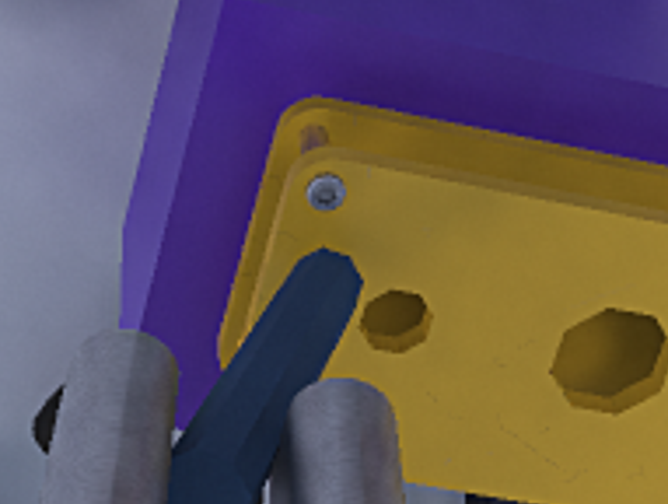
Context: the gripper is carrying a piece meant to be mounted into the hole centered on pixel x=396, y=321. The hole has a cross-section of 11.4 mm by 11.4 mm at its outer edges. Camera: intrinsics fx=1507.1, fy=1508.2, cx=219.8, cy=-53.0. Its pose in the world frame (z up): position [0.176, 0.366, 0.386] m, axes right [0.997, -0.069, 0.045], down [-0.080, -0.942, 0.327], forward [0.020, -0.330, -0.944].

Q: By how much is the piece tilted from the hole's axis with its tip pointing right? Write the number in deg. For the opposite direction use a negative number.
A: 15
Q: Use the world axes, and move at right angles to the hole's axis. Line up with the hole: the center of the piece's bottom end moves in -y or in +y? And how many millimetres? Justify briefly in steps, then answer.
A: Move right ≈ 9.1 mm, along [0.99, 0.17, 0.00]
Move away from the camera ≈ 12.7 mm, along [0.17, -0.99, 0.00]
y: 9.1 × 0.17 + 12.7 × -0.99 = -11.0 mm
Answer: -y, 11.0 mm
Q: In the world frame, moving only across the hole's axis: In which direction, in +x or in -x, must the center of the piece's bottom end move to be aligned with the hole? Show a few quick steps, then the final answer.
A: Move right ≈ 9.1 mm, along [0.99, 0.17, 0.00]
Move away from the camera ≈ 12.7 mm, along [0.17, -0.99, 0.00]
x: 9.1 × 0.99 + 12.7 × 0.17 = 11.2 mm
Answer: +x
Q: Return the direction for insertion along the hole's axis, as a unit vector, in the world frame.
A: [0.00, 0.00, -1.00]
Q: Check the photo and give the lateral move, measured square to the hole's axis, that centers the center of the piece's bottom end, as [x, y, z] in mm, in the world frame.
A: [11.1, -11.0, 0.0]
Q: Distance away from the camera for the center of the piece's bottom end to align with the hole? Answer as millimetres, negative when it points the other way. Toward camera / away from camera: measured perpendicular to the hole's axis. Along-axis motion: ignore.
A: 12.7
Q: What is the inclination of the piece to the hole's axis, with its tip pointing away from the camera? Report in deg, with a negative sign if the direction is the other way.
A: 15
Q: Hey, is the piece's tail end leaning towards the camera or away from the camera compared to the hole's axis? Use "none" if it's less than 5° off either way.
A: towards
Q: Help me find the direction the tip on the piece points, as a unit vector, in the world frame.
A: [0.30, -0.21, -0.93]
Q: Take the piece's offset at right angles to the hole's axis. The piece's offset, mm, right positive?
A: -9.1 mm
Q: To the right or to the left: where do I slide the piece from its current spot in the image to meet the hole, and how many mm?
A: To the right, 9.1 mm
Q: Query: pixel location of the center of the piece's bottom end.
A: (327, 282)
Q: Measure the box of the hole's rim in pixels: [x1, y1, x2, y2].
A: [359, 290, 432, 353]
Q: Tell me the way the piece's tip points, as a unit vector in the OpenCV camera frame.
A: [0.27, -0.13, 0.95]
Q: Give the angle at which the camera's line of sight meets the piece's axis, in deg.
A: 23°
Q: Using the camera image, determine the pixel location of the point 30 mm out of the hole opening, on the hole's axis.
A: (428, 440)
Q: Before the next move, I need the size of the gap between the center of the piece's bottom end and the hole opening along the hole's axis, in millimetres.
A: 4.4 mm
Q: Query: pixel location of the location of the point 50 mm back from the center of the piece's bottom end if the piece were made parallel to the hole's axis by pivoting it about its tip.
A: (372, 499)
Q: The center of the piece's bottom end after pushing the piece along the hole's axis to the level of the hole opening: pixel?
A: (324, 267)
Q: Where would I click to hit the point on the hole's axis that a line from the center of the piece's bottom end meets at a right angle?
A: (400, 337)
